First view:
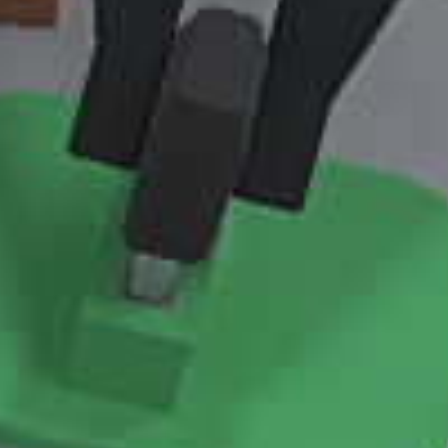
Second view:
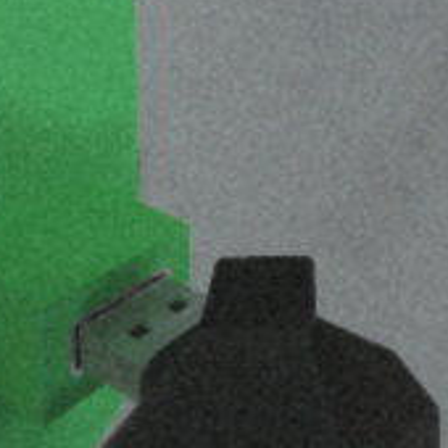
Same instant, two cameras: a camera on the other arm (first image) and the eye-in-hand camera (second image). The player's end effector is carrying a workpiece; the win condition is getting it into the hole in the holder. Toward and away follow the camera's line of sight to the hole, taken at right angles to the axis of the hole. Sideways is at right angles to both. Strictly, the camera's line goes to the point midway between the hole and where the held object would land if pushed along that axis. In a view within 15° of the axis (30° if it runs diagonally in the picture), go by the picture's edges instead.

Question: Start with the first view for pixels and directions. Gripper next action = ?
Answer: Swing the workpiece's rear end 2° left, pivoting on its leading end. Then push it straight in.

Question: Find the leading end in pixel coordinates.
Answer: [157, 253]

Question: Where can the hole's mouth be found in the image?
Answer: [157, 254]

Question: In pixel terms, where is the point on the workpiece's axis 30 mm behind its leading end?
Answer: [209, 95]

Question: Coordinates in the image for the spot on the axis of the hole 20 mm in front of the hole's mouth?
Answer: [184, 150]

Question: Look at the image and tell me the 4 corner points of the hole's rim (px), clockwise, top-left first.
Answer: [148, 203], [190, 213], [166, 306], [123, 295]

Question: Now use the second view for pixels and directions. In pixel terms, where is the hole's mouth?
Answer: [122, 318]

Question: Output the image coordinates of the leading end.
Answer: [124, 319]

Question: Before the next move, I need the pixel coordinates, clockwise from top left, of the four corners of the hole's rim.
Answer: [74, 327], [164, 271], [165, 311], [75, 371]

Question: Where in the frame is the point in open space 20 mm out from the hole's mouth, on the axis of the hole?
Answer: [258, 401]

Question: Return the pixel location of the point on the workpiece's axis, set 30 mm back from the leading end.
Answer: [345, 440]

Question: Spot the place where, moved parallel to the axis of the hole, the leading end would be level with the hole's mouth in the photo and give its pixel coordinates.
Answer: [122, 318]

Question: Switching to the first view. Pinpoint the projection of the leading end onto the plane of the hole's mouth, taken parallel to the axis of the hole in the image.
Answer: [156, 255]
